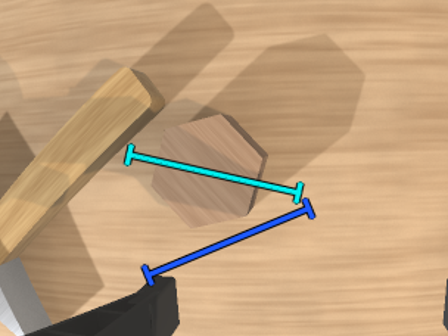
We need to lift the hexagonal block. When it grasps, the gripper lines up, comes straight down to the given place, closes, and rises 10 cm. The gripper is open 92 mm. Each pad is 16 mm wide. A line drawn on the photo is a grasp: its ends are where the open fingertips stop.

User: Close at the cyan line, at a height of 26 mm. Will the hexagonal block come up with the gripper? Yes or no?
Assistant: Yes
